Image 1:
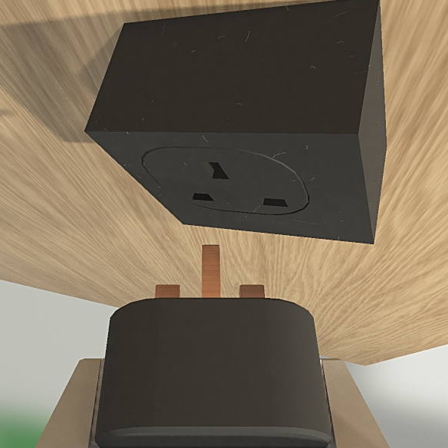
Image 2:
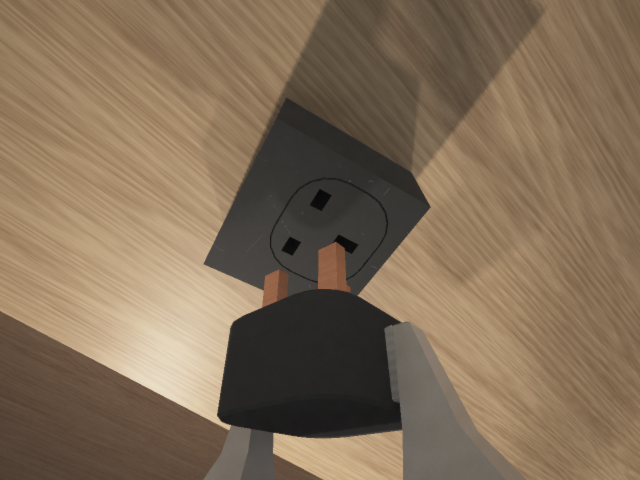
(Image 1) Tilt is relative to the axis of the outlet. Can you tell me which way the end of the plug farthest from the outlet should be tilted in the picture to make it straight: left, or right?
Left
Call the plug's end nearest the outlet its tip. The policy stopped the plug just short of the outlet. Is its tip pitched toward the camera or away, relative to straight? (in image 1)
Its tip is pitched away from the camera.
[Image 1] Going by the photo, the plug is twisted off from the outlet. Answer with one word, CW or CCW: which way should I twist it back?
CCW
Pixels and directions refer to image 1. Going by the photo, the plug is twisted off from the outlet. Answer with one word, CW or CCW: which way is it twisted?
CW
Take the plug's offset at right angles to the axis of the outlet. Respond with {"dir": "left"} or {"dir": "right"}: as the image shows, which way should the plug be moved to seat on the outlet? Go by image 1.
{"dir": "left"}
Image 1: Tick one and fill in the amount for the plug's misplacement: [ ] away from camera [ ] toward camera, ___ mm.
Away from camera, 0.6 mm
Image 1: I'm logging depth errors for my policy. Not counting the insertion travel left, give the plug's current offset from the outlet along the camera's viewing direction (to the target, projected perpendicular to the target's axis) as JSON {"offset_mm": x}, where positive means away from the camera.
{"offset_mm": 0.6}
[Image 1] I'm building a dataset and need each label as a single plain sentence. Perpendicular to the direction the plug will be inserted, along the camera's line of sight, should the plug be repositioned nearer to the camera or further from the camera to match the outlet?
It should be repositioned nearer to the camera.
